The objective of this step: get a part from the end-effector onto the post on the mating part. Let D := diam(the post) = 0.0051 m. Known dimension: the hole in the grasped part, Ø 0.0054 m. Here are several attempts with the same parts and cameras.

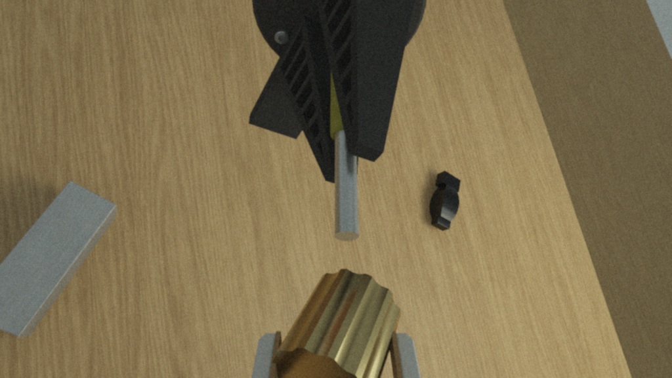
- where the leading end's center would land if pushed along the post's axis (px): [355, 255]

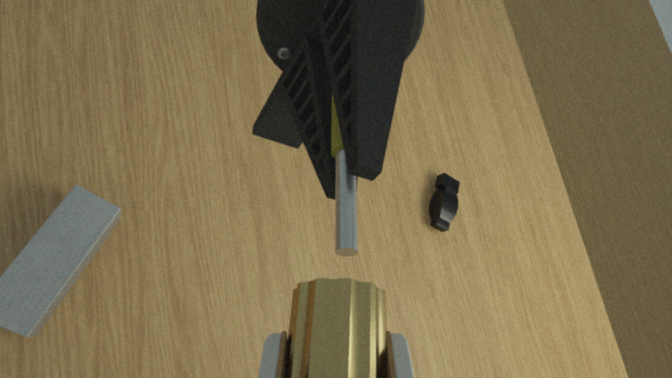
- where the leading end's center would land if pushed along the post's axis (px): [339, 252]

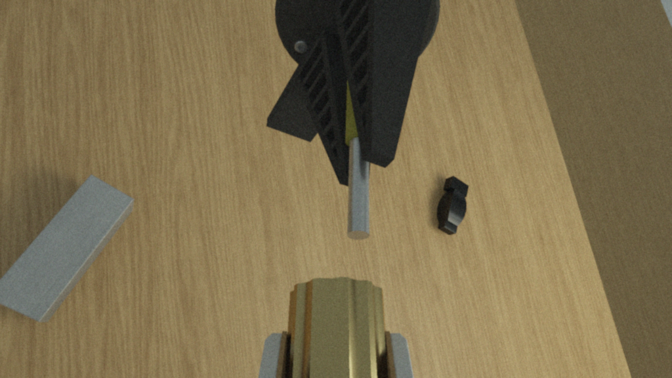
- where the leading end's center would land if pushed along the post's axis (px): [338, 234]
